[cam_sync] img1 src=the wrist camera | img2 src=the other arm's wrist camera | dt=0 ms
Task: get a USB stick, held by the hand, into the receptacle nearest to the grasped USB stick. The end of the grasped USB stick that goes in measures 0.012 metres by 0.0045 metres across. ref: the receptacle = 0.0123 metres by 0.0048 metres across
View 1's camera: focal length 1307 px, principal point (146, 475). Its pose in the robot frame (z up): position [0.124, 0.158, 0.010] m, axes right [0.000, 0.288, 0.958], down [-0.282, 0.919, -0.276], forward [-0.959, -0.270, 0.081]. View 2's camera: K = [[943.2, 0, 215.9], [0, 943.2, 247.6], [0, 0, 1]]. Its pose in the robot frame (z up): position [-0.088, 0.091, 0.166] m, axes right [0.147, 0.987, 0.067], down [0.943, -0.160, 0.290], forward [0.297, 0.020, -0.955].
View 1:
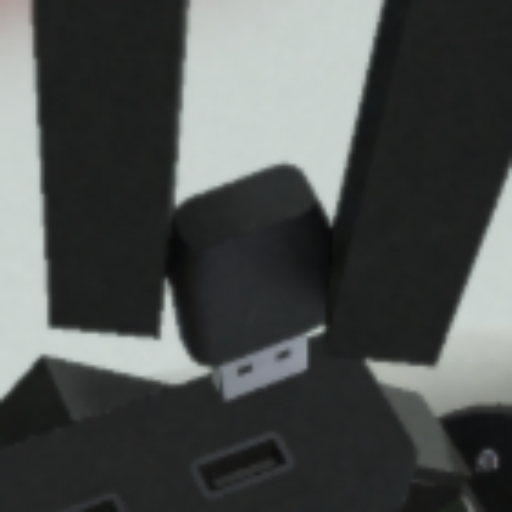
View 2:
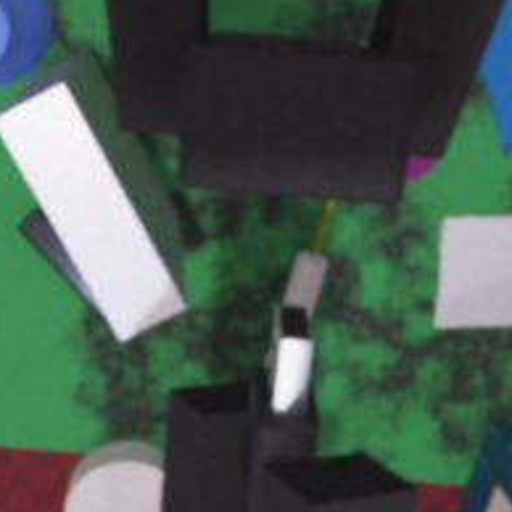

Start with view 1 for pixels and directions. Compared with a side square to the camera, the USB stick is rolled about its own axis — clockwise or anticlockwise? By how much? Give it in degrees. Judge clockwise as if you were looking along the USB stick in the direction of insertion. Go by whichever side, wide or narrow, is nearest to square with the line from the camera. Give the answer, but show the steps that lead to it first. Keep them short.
Across its leading end, its midline runs from (217, 388) to (301, 356)
Square to the camera, that would run from (214, 377) to (305, 368)
So it's rolled about 18° anticlockwise
Final answer: 18° anticlockwise
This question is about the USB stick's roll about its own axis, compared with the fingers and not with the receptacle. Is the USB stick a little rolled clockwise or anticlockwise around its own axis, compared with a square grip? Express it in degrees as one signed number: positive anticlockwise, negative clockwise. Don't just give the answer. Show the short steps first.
Across its leading end, its midline runs from (217, 388) to (301, 356)
Square in the fingers, that would run from (214, 371) to (305, 373)
So it's rolled about 26° anticlockwise
Final answer: 26
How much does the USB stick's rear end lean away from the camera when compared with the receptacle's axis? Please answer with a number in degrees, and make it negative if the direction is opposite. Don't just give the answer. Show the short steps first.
If it were straight, the USB stick would be seen about 34° from end-on
It's seen about 32° from end-on
Its rear end leans 34 - 32 = 2° nearer to the camera, so its leading end points further from the camera
Final answer: -2
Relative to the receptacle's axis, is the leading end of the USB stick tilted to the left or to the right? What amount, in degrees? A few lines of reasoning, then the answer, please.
Leading end at (259, 372)
30 mm back along its center line: (246, 229)
If it were straight, that would be at (273, 220)
The difference has a component of 25.8 px to the left
At about 9.03 px/mm, that's 25.8 / 9.03 = 2.9 mm
Its rear end leans asin(2.9 / 30) = 6° that way, so its leading end points to the right
Final answer: 6° right
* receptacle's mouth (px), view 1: (242, 465)
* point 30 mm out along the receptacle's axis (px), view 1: (251, 344)
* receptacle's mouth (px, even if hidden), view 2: (313, 166)
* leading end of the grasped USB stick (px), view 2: (294, 321)
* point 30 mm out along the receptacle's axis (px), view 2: (291, 368)
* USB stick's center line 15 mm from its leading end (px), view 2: (283, 413)
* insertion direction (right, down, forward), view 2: [0.08, -0.97, -0.24]
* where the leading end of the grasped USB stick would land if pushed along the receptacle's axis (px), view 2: (310, 167)
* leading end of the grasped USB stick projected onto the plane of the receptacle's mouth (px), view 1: (251, 458)
